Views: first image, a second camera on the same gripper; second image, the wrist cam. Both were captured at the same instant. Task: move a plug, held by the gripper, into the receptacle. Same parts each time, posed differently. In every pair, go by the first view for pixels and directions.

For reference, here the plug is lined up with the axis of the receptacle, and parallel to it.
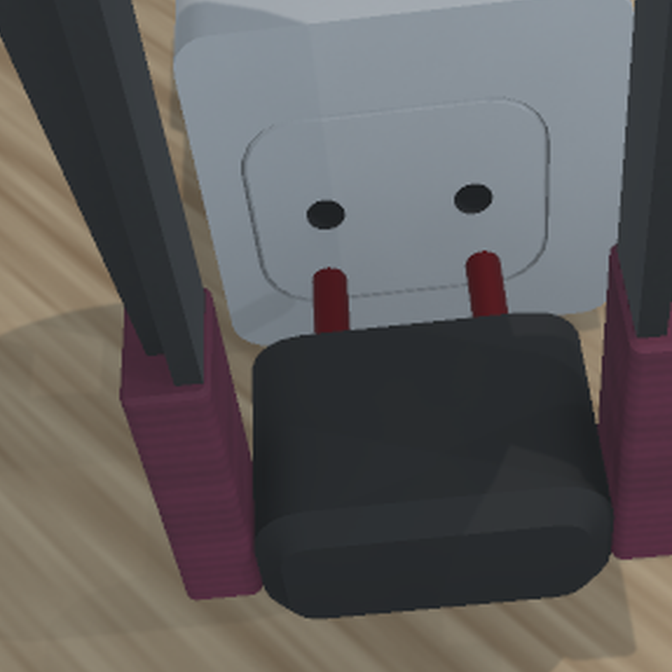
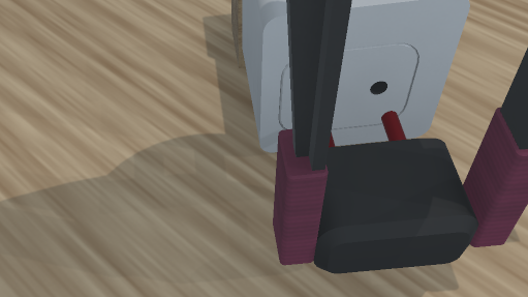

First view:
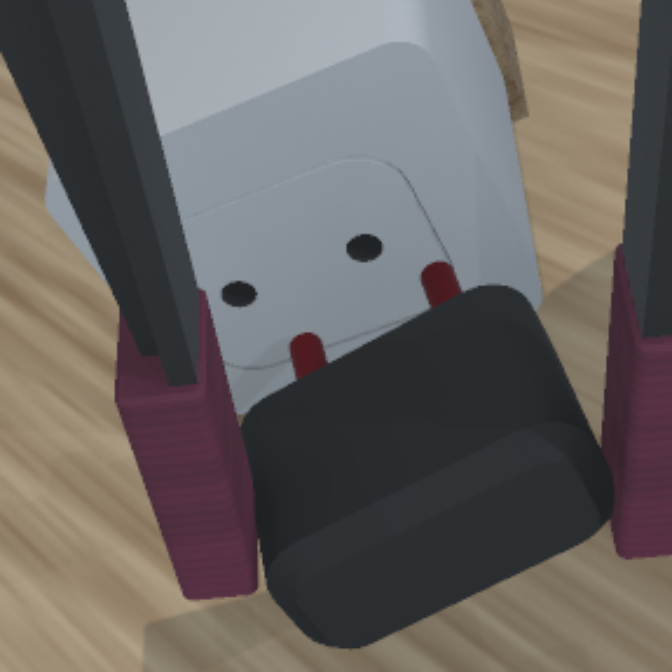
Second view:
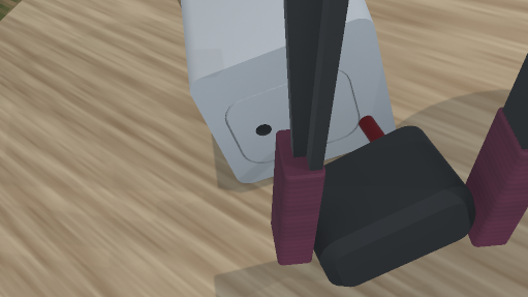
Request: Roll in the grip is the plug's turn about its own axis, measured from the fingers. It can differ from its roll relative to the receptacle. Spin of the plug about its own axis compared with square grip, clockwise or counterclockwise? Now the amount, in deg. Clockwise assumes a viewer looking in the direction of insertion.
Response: 22° counterclockwise
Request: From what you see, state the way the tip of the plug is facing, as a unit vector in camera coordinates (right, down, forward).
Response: [-0.17, -0.69, 0.70]

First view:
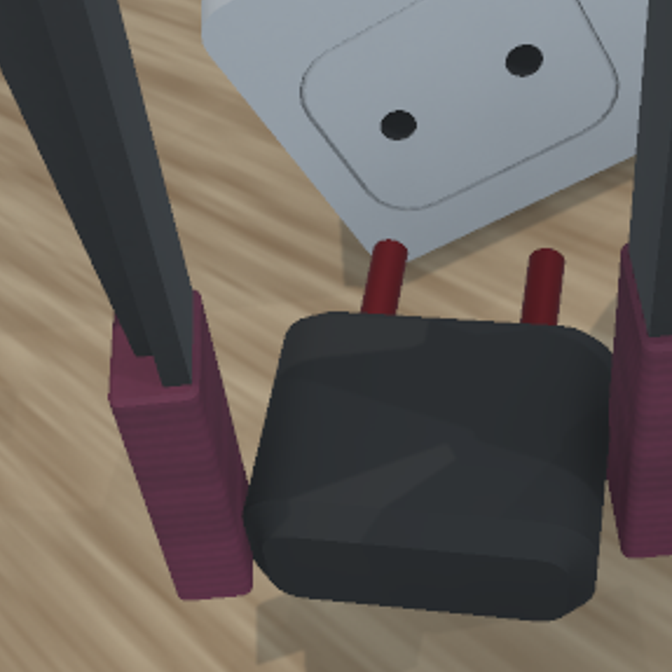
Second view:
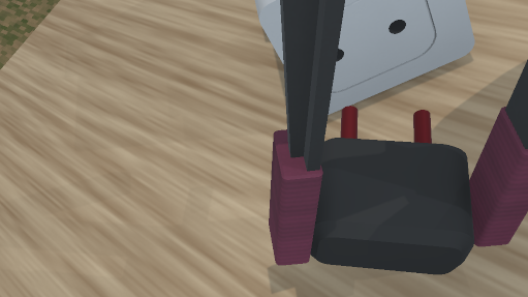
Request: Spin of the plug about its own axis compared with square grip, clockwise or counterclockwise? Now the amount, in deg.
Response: 1° counterclockwise
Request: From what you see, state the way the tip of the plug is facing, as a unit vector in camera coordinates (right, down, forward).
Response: [0.17, -0.86, 0.49]

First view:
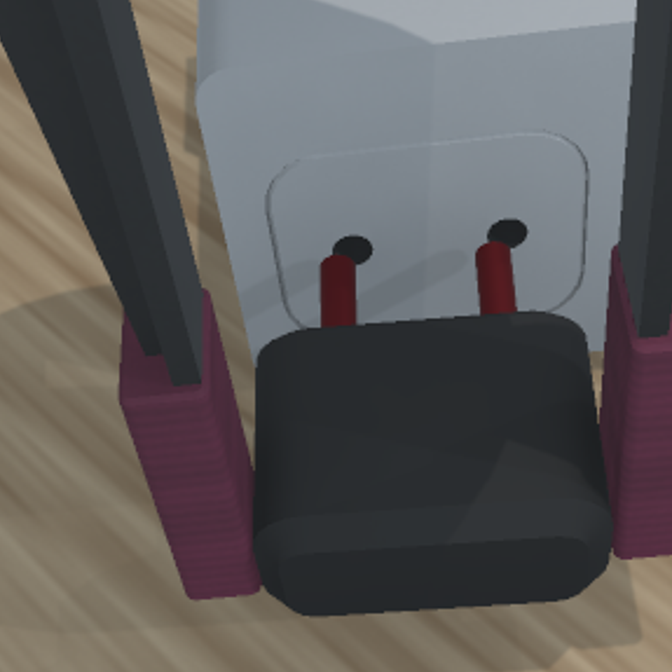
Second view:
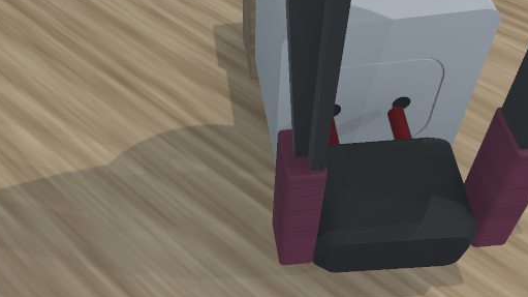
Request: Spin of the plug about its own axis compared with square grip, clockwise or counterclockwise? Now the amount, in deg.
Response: 0°
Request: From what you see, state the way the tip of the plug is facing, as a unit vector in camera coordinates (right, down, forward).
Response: [-0.02, -0.85, 0.53]

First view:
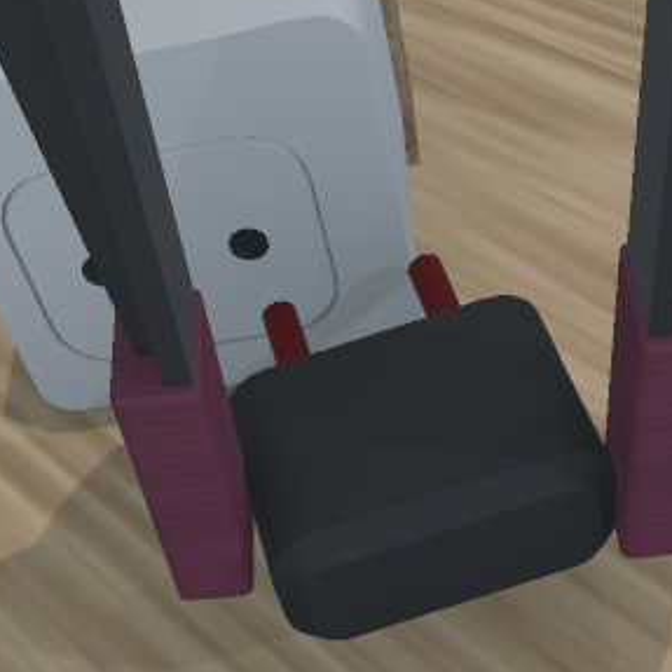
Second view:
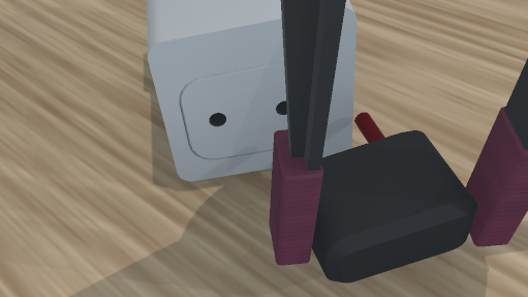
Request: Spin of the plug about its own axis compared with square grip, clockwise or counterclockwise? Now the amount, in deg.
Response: 5° counterclockwise
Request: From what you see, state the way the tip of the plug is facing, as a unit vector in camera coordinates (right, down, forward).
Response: [-0.24, -0.75, 0.61]
